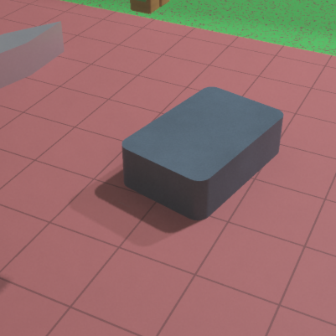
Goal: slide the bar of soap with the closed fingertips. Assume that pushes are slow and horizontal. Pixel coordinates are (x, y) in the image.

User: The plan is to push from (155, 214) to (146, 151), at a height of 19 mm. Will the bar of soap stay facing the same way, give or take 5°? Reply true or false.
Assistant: false
